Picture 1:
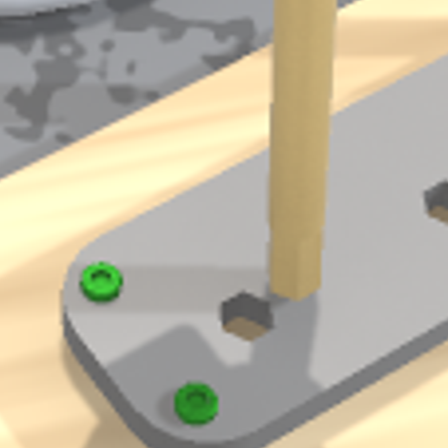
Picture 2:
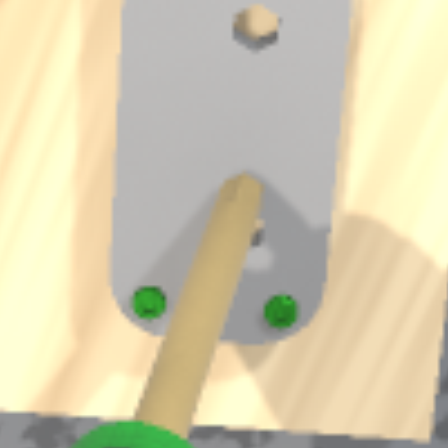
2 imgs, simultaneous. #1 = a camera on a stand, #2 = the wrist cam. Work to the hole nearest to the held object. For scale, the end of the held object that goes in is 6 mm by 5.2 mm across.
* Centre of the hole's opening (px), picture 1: (246, 316)
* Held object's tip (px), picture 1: (293, 281)
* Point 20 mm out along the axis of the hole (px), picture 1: (263, 204)
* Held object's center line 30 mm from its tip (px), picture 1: (301, 81)
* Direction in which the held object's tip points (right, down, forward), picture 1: [0.05, 0.76, 0.65]
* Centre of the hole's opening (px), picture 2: (240, 231)
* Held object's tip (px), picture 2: (243, 192)
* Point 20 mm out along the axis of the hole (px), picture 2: (239, 297)
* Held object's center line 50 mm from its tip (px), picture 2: (182, 364)
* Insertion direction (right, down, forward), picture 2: [0.12, -0.43, 0.90]
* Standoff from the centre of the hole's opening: 1.6 mm
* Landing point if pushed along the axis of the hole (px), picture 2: (243, 188)
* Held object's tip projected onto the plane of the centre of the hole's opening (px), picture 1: (292, 289)

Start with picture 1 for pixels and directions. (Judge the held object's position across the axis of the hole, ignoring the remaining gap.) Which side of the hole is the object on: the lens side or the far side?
the far side

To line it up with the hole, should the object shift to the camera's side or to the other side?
the camera's side

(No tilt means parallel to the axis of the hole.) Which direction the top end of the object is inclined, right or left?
It is inclined to the left.

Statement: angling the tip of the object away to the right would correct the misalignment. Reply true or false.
false

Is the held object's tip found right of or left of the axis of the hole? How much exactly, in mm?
Right, 4.3 mm

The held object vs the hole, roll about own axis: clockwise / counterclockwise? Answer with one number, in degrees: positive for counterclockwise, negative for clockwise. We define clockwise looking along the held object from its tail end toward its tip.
0

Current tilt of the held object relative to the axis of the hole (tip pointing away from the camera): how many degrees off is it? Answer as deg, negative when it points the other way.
-5

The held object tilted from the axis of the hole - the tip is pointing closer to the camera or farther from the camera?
Closer
